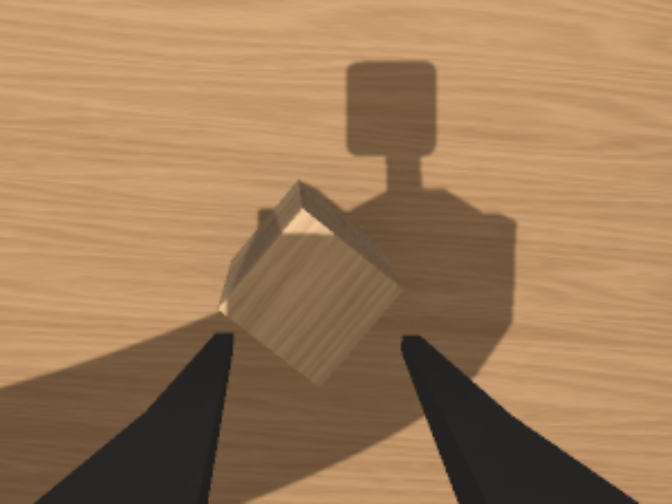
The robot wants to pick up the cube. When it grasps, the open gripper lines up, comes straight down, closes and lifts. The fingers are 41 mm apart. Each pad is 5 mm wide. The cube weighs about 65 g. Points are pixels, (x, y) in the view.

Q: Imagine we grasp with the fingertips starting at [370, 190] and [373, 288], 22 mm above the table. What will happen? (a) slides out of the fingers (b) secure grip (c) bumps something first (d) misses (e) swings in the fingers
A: c
